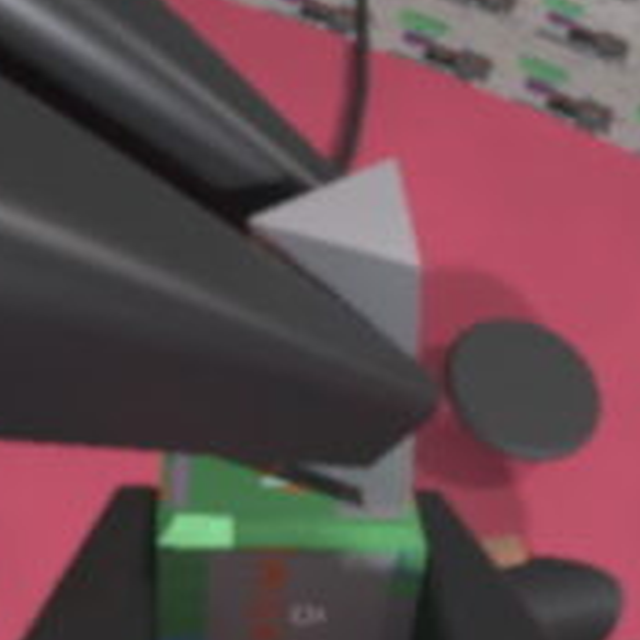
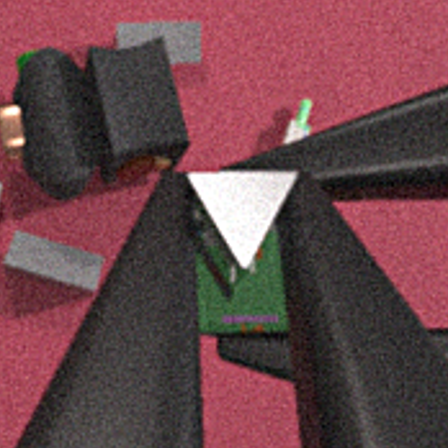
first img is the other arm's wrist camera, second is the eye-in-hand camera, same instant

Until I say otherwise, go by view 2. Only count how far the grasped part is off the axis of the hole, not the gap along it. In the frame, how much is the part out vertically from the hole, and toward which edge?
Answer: 6 mm, toward the top edge

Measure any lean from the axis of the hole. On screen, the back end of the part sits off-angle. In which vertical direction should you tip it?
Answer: Up

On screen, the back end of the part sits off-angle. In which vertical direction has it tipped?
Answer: Down

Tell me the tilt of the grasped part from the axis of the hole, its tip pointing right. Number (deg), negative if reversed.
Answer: -15
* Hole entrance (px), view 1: [307, 457]
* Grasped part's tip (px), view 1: [357, 449]
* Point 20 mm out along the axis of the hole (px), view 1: [318, 316]
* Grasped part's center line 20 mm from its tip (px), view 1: [356, 333]
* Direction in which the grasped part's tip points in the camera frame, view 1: [0.11, 0.56, 0.82]
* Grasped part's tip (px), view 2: [228, 216]
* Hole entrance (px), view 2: [226, 245]
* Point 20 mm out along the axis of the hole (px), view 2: [206, 231]
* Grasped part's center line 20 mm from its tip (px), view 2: [235, 210]
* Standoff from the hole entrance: 2 mm
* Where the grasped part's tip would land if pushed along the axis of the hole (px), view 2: [230, 217]
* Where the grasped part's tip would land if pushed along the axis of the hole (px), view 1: [356, 462]
